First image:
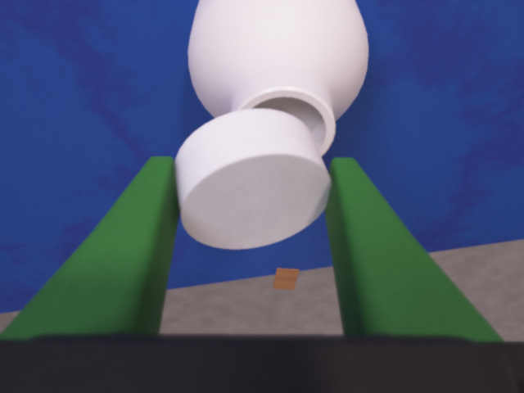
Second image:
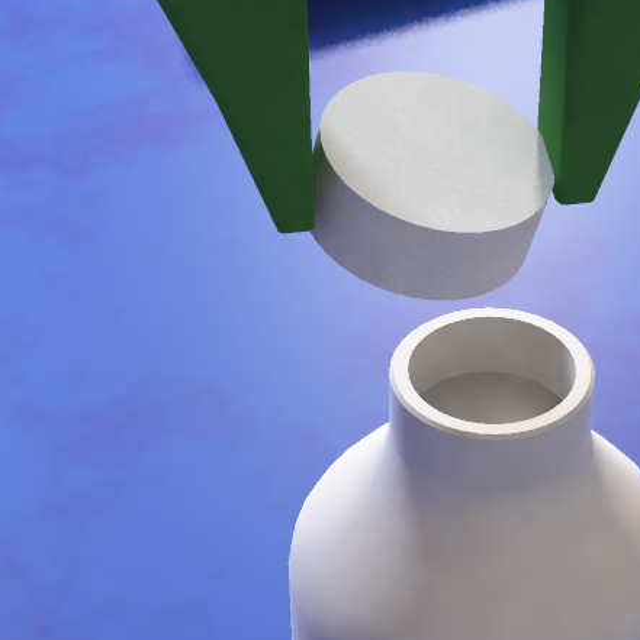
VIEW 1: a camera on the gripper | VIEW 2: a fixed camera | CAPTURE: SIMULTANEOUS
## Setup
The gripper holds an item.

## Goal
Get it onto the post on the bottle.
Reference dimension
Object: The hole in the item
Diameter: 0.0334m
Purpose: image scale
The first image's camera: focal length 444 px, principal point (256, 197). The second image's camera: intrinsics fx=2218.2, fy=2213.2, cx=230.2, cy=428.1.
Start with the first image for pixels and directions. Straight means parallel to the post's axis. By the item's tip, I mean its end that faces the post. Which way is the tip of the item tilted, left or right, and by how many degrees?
Left, 12 degrees
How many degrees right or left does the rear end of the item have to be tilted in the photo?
12° left.
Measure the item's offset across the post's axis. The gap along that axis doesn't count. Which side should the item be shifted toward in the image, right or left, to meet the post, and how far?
Right, 10.6 mm
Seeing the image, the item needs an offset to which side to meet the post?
The right
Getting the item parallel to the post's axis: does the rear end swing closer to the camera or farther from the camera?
Closer
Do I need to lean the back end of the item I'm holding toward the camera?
Yes.
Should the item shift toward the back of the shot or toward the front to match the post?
Toward the back
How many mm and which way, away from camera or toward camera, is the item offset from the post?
9.7 mm toward the camera.
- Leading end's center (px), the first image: (245, 163)
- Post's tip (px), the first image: (282, 134)
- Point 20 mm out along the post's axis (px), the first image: (285, 177)
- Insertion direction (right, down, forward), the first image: [0.00, -0.71, 0.71]
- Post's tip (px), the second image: (491, 368)
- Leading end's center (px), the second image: (415, 218)
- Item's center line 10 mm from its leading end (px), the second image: (430, 171)
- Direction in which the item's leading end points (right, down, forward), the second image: [-0.18, 0.66, 0.73]
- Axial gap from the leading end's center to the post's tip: 24.7 mm
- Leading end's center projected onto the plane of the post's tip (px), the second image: (414, 340)
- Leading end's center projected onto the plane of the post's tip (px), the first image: (247, 109)
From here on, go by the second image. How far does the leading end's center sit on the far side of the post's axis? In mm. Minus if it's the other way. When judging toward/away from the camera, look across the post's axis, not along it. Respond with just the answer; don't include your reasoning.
6.9
